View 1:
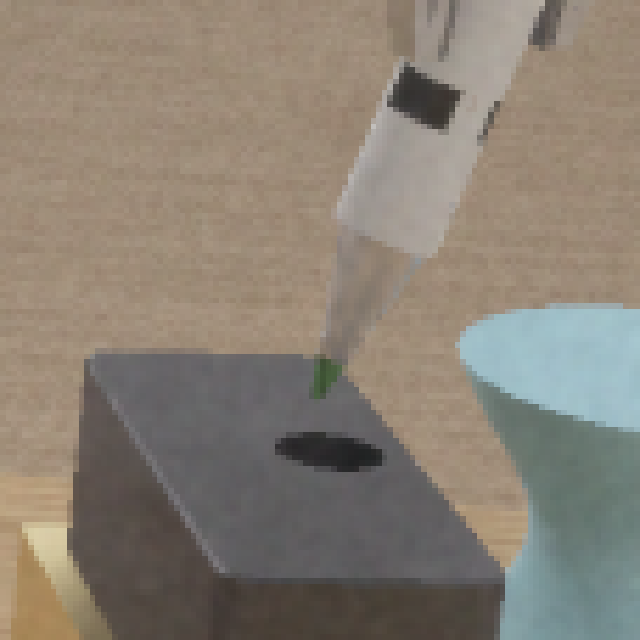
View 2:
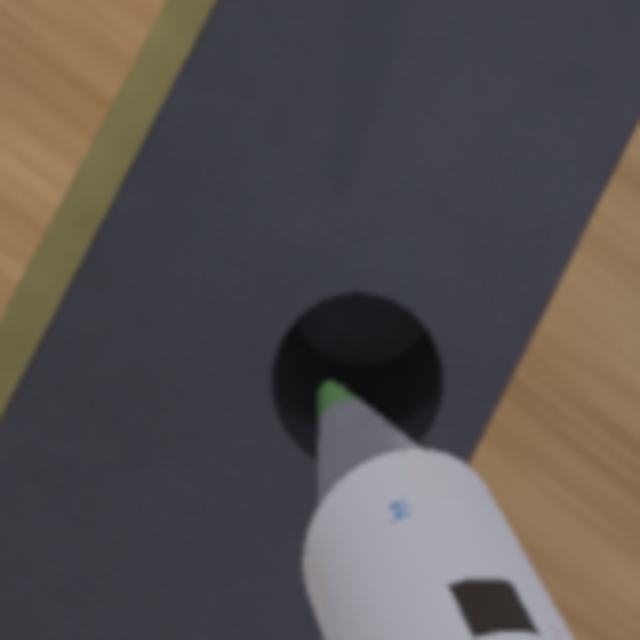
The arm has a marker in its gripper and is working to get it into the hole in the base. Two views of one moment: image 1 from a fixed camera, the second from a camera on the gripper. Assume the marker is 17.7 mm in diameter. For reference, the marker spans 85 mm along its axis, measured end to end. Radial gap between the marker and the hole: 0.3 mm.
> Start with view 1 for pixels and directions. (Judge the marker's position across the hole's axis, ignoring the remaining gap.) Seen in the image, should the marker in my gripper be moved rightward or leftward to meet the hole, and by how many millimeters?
Rightward, 3.4 mm
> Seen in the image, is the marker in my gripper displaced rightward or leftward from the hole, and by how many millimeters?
Leftward, 3.4 mm
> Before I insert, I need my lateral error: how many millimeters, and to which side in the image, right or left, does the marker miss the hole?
3.4 mm, left
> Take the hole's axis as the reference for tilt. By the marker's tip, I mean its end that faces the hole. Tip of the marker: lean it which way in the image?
Right
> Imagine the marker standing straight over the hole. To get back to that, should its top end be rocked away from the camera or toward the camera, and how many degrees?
Toward the camera, 4 degrees.
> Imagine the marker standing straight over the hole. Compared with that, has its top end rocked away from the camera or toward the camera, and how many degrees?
Away from the camera, 4 degrees.
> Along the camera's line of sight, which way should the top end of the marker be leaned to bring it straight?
Toward the camera
